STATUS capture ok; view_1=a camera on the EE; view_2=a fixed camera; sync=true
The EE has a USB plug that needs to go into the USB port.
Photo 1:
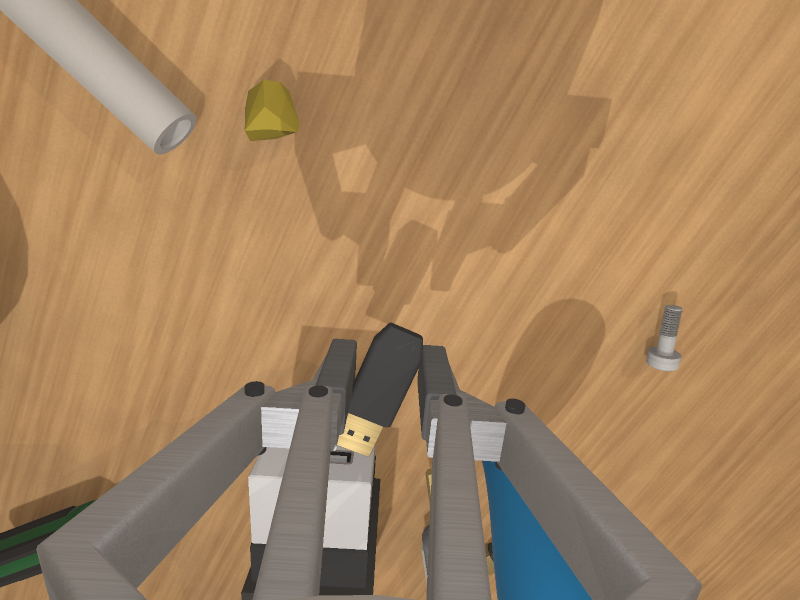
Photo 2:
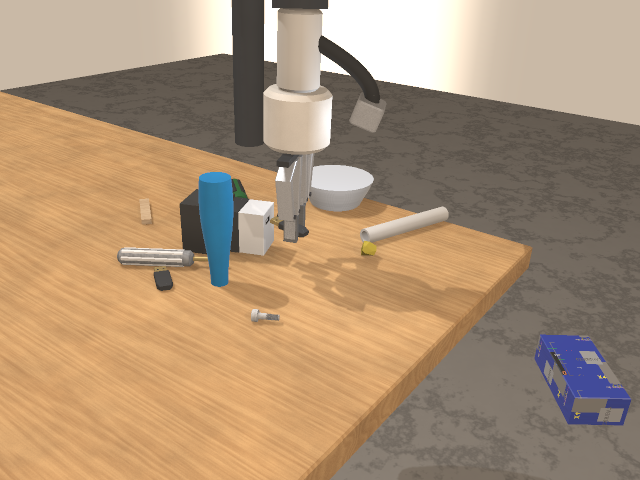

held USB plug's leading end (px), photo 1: (352, 447)
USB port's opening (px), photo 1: (332, 456)
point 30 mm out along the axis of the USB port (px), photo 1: (334, 377)
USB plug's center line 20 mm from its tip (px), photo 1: (377, 393)
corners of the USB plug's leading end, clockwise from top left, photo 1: (335, 436), (369, 450), (369, 457), (333, 444)
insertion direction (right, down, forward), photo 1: [-0.08, 0.94, 0.33]
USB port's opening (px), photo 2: (267, 220)
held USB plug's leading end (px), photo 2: (273, 219)
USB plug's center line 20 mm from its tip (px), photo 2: (288, 226)
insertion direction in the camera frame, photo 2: [-0.97, -0.13, 0.19]
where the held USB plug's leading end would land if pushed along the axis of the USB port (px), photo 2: (265, 218)
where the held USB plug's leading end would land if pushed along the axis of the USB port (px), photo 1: (351, 469)

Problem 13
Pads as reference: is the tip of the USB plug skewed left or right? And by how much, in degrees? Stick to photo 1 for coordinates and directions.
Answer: 20 deg left

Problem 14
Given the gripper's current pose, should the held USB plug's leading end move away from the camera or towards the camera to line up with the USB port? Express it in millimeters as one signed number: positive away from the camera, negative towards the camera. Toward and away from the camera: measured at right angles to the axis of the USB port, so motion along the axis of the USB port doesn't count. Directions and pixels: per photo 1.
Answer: +6.0

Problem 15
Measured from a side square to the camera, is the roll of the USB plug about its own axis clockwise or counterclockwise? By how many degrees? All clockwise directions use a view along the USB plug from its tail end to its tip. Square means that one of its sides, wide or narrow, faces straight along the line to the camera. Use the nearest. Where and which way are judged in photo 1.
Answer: 9 deg counterclockwise

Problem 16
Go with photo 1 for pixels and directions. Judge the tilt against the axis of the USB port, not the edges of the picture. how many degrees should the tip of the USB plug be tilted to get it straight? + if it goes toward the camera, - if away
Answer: -6°

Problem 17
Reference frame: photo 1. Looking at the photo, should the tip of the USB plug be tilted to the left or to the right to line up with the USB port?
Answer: To the right.

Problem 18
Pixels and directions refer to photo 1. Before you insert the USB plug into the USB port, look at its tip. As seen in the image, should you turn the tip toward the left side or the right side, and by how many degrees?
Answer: The right side, 21 degrees

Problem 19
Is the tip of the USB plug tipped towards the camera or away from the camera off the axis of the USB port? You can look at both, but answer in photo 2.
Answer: away
